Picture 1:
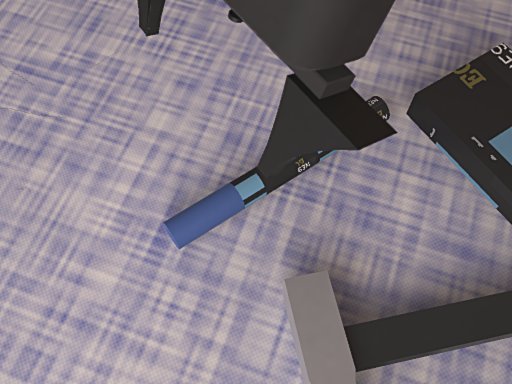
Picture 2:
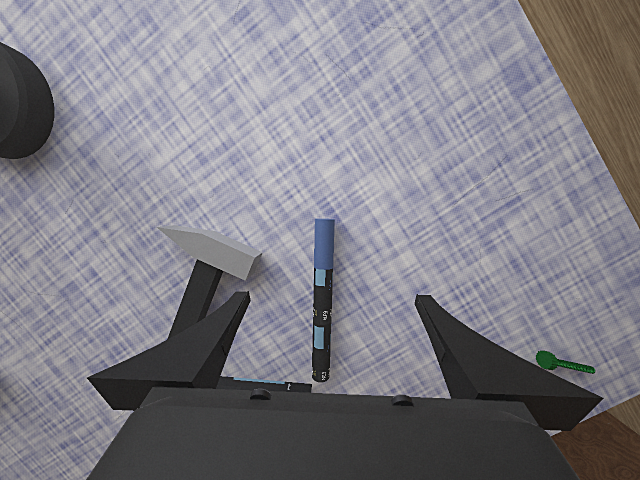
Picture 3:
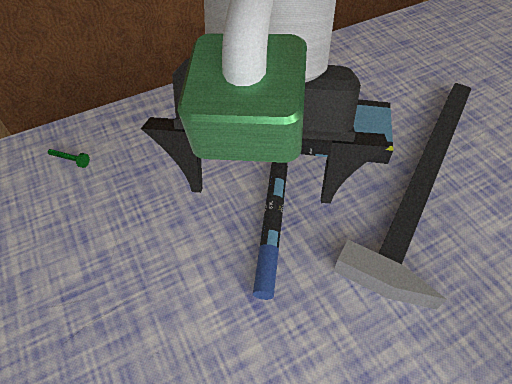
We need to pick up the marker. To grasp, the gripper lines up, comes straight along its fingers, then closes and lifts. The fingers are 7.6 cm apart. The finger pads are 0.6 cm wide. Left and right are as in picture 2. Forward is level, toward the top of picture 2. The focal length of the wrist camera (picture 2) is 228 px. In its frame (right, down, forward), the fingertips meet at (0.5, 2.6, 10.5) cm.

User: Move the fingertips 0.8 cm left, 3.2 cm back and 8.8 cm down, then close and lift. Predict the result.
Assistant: It's held firmly, and lifts cleanly.

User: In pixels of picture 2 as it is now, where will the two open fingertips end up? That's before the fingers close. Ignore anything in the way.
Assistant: (277, 292) and (366, 294)

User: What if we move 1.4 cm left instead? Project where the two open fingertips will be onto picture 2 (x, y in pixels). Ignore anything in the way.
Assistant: (220, 295) and (383, 298)

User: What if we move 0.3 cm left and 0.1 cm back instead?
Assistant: (243, 298) and (407, 301)

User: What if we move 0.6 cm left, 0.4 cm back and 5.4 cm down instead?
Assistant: (268, 271) and (377, 273)

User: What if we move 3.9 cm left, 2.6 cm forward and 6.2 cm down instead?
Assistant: (225, 228) and (329, 229)

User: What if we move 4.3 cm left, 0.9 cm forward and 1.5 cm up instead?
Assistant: (132, 286) and (319, 290)

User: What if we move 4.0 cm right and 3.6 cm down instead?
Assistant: (334, 274) and (461, 276)

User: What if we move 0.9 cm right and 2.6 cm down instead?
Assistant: (281, 279) and (415, 281)
